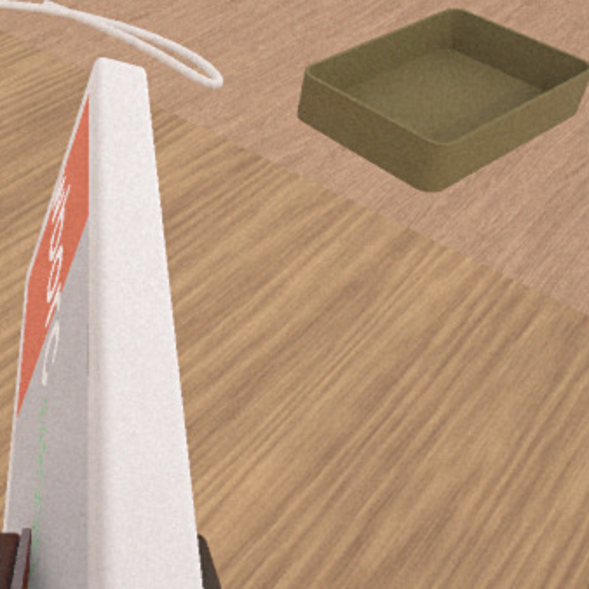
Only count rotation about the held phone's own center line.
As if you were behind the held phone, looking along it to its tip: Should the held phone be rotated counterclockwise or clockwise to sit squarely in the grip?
Counterclockwise

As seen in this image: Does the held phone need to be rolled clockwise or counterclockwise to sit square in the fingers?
Counterclockwise

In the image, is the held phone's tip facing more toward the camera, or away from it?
Away
